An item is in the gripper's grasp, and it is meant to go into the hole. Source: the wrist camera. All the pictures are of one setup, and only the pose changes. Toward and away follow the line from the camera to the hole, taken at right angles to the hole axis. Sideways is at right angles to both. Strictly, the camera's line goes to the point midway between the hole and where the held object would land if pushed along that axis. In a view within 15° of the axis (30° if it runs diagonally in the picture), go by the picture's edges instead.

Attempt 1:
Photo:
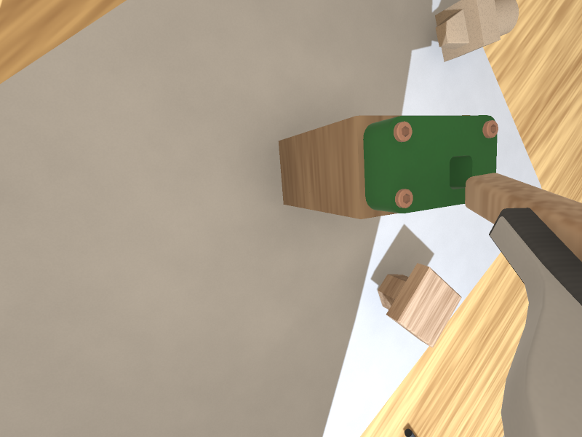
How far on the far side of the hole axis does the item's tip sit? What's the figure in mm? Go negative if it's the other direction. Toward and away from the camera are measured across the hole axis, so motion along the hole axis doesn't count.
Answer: 0.3
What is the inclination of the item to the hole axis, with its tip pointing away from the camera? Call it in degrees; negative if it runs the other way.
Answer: 23

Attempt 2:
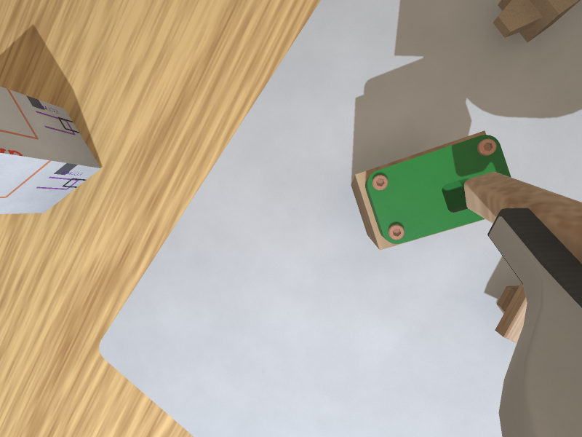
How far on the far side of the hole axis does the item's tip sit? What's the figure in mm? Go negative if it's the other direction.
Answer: 1.0
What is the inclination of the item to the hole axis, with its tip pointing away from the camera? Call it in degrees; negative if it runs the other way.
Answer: -8

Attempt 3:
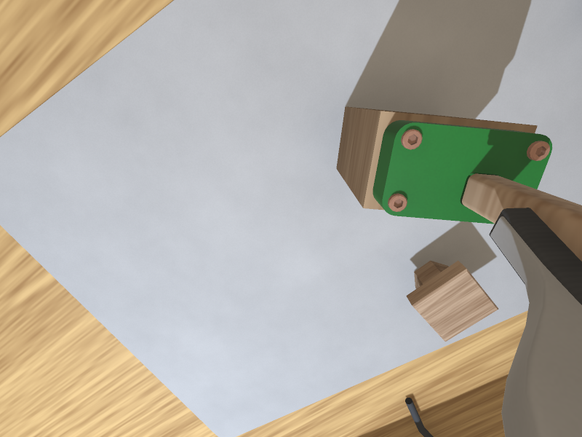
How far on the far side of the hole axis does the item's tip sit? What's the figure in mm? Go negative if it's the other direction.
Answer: 0.0
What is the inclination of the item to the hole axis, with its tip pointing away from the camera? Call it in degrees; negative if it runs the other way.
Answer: -1

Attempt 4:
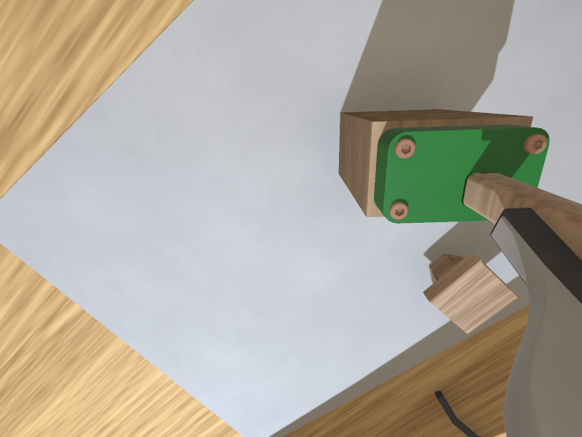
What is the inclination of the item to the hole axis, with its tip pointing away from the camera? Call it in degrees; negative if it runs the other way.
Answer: -1

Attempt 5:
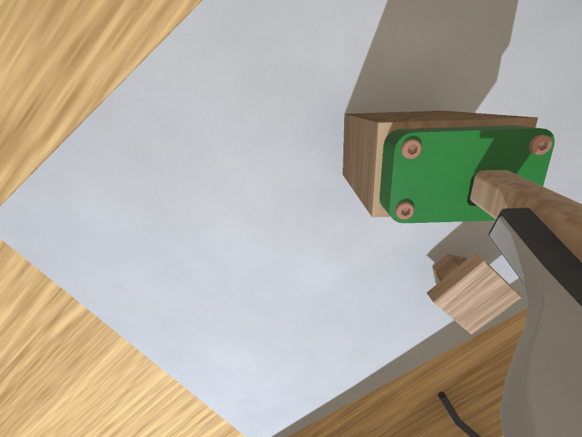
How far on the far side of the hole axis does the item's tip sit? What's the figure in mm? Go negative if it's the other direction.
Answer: -0.7
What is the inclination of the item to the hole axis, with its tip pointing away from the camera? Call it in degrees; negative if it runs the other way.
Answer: 2

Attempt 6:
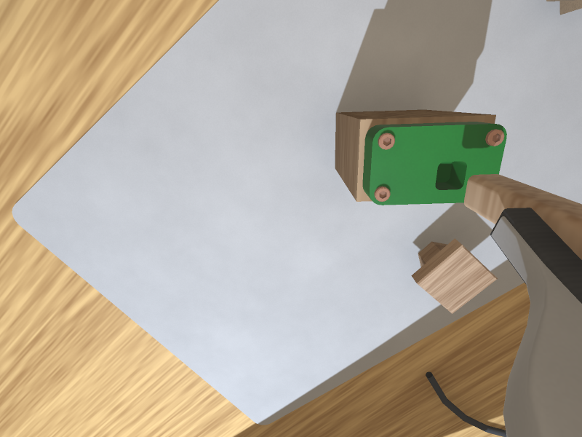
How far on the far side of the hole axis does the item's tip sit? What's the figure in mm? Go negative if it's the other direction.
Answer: 0.0
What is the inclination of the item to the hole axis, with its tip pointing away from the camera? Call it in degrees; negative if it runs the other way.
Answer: 0

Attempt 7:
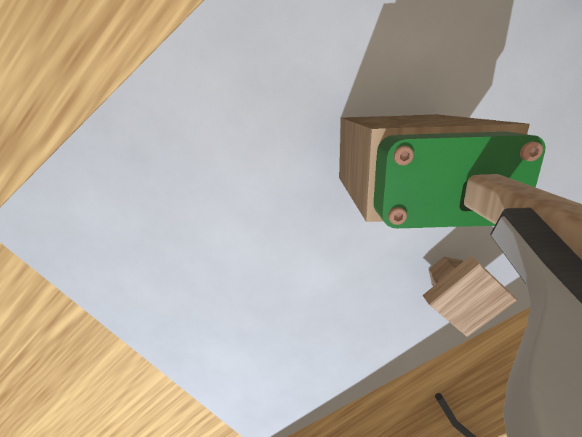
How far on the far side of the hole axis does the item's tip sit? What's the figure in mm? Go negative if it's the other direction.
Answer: -1.1
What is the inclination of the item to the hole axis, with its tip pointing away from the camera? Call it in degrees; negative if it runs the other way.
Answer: 0

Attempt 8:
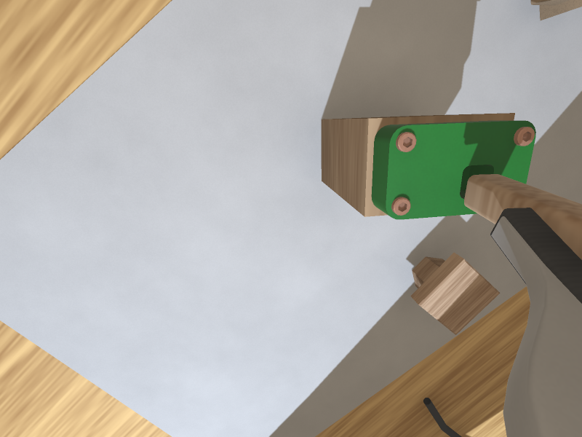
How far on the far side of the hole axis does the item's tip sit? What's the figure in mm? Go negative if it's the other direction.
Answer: 0.8
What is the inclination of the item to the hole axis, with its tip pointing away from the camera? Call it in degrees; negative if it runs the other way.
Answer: 6
